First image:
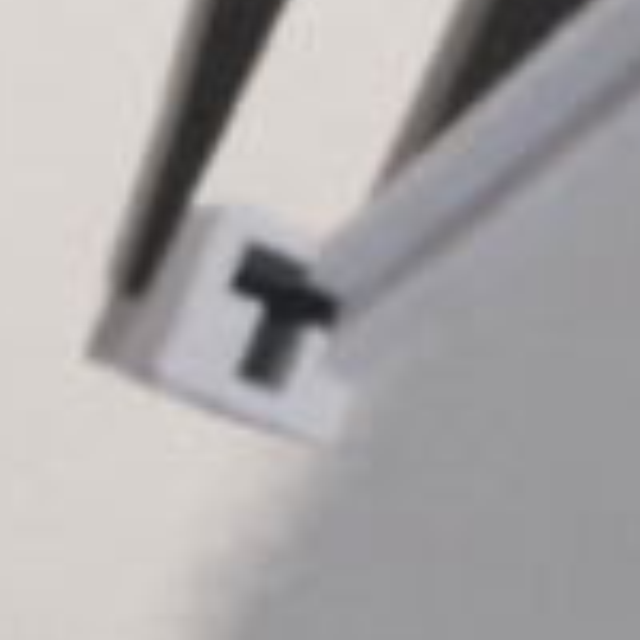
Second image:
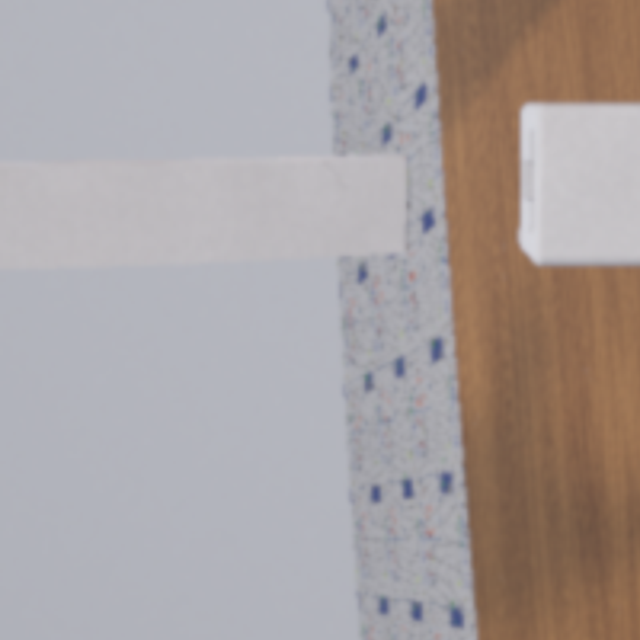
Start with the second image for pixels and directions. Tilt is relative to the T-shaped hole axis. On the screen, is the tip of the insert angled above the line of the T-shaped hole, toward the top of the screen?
Yes

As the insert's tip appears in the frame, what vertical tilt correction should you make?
Tip tilted down

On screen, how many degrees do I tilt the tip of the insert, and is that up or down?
3°, down

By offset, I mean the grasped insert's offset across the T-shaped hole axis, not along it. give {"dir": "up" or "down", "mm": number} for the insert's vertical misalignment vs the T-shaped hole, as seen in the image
{"dir": "down", "mm": 1.8}

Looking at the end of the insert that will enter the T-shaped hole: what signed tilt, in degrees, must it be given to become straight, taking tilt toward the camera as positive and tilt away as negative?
20°

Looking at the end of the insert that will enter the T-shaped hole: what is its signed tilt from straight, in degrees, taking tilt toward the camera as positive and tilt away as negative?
-20°

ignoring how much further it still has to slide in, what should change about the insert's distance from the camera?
make it farther
